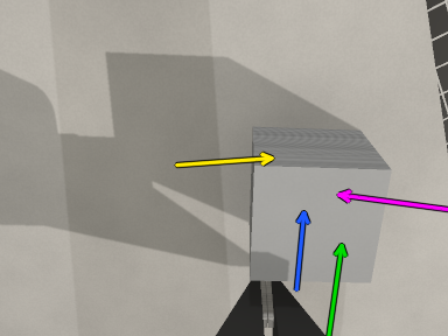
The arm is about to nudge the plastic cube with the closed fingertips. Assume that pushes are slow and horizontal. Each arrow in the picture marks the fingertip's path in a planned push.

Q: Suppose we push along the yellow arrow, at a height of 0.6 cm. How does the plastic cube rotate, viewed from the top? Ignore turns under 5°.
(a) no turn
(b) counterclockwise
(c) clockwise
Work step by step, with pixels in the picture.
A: The push goes from (176, 165) to (271, 158).
In the picture, it goes mostly right.
The center of mass is at (308, 200). Projected to the push's height, it's at (304, 185).
The push's line passes above the center of mass.
Pushing right, above the center of mass, turns it clockwise.
Answer: c
